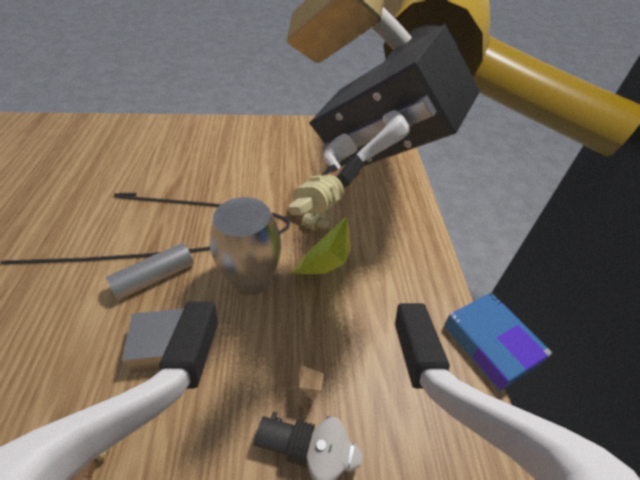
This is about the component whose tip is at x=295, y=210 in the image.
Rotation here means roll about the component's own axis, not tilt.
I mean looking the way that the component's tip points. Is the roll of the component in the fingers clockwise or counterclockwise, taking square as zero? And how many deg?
10° counterclockwise
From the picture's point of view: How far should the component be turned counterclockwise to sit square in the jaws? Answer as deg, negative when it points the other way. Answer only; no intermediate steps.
10
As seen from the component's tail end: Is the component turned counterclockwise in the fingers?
Yes
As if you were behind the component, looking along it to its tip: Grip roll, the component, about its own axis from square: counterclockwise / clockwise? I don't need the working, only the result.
Counterclockwise
